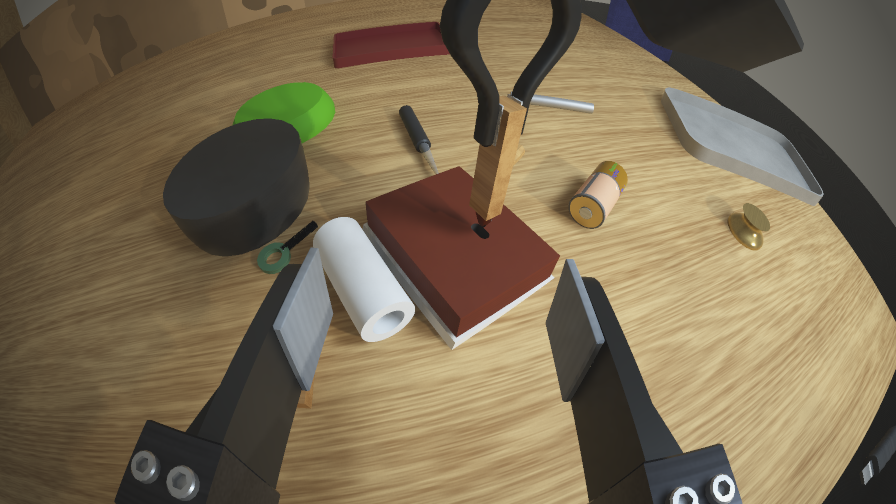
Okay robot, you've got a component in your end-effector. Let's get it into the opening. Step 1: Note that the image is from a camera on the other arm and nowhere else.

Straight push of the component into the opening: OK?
Yes. It's lined up and straight, so guide it straight in.
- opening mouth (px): (480,231)
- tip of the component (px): (481,224)
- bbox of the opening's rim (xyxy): [471, 223, 489, 238]
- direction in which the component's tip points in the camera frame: [-0.09, 0.65, 0.76]
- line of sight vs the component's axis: 46 degrees
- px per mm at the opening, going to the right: 1.8
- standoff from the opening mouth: 5 mm
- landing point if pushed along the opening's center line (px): (480,231)
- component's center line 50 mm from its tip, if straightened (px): (498,145)
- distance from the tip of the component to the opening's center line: 0 mm
